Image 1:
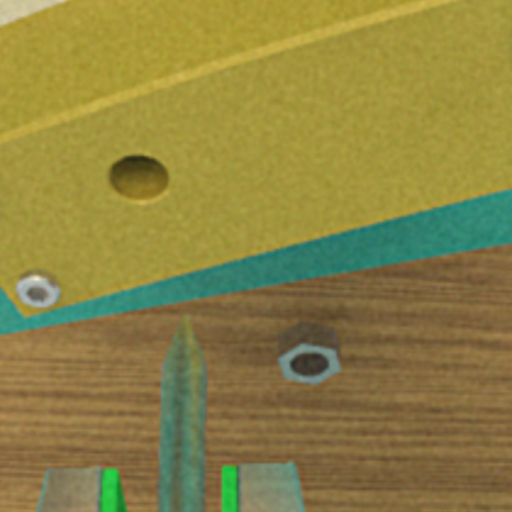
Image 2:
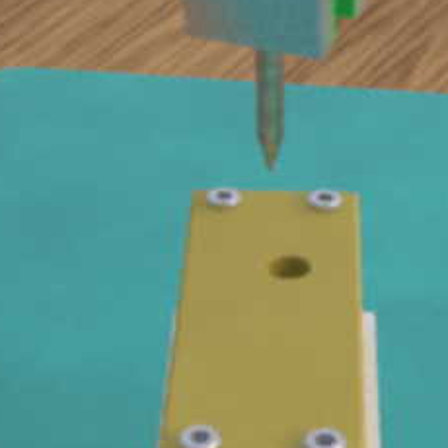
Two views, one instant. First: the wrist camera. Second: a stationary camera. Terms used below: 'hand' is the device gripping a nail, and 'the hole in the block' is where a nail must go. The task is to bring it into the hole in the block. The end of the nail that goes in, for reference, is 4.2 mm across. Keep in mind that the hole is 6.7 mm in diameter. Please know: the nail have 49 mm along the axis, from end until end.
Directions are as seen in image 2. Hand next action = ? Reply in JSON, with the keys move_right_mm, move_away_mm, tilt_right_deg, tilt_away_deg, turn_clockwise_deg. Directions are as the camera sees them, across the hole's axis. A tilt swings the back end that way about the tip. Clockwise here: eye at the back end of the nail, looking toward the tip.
{"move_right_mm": 2.7, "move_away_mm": 5.4, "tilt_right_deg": 1, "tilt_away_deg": 1, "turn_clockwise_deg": 0}
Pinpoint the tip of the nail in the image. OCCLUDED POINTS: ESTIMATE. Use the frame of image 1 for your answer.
[185, 316]
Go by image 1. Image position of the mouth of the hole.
[138, 180]
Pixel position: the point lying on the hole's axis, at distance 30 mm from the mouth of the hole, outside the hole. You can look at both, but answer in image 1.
[114, 398]
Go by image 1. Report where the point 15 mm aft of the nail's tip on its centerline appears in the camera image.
[182, 443]
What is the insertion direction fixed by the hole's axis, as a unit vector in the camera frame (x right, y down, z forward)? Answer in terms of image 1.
[0.01, -0.77, 0.64]
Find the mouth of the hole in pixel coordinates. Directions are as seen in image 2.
[287, 266]
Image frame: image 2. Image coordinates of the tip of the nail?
[270, 170]
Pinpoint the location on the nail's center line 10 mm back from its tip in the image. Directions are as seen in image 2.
[270, 110]
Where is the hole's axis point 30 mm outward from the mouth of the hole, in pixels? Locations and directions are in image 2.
[289, 91]
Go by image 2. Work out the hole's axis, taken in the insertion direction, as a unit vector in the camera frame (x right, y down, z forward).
[0.00, 0.92, 0.40]
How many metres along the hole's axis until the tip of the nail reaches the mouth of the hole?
0.020 m
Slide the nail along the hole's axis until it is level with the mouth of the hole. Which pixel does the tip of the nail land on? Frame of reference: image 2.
[269, 284]
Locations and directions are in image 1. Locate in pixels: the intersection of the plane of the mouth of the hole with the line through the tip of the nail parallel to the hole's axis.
[193, 183]
